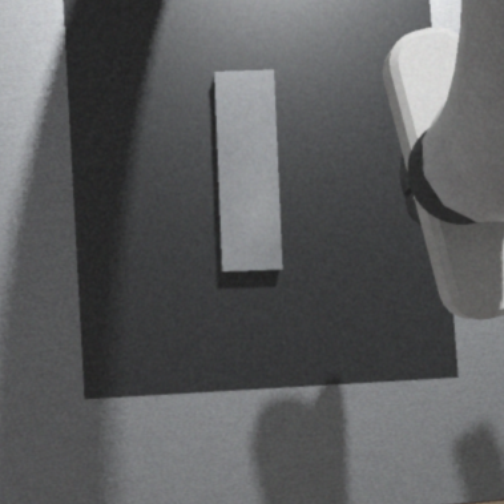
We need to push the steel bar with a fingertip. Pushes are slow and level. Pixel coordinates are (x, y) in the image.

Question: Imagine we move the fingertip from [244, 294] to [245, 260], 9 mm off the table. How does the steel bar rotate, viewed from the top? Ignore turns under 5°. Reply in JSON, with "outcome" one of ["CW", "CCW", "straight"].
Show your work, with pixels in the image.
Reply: In the image, it goes mostly up.
The center of mass is at [247, 171].
The push's line passes through the center of mass.
Pushing up, through the center of mass, slides it with almost no turn.
Answer: {"outcome": "straight"}
